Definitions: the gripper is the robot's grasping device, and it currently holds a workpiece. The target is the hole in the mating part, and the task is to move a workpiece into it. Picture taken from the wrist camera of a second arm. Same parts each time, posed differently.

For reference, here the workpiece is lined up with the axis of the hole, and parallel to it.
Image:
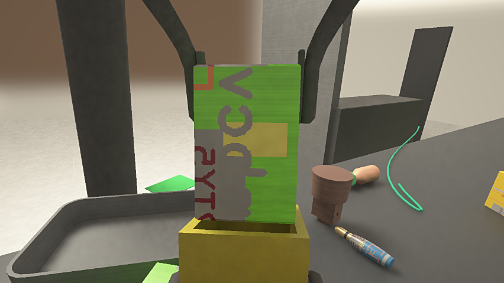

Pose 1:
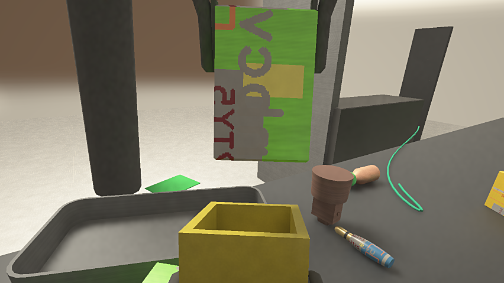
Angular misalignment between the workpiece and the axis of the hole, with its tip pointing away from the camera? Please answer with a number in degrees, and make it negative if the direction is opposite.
1
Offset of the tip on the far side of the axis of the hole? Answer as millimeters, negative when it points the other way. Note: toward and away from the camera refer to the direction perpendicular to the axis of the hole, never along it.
6.6
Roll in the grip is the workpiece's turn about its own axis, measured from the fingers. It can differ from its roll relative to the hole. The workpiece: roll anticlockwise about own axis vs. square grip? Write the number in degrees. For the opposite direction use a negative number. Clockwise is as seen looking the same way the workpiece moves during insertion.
7

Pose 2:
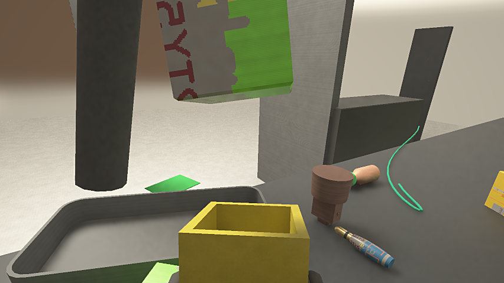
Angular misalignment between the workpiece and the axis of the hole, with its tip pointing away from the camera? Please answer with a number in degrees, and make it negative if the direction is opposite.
5
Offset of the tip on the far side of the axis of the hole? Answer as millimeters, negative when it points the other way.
-9.8
